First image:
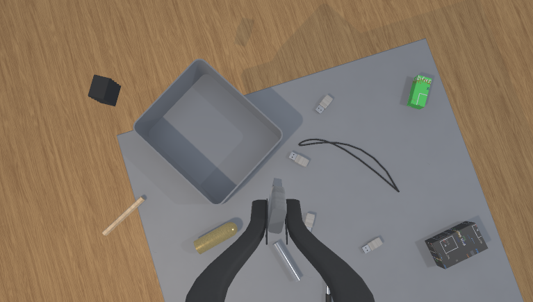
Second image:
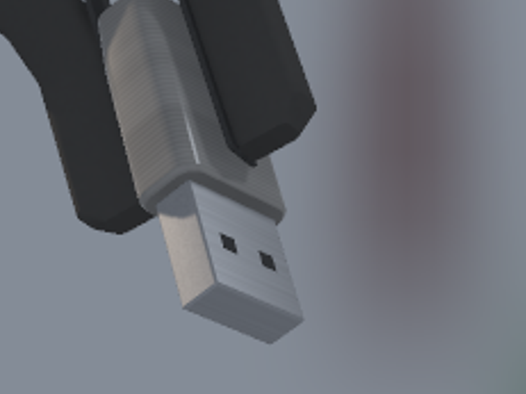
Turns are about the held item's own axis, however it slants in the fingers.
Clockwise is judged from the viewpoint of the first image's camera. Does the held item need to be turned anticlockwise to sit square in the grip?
Yes
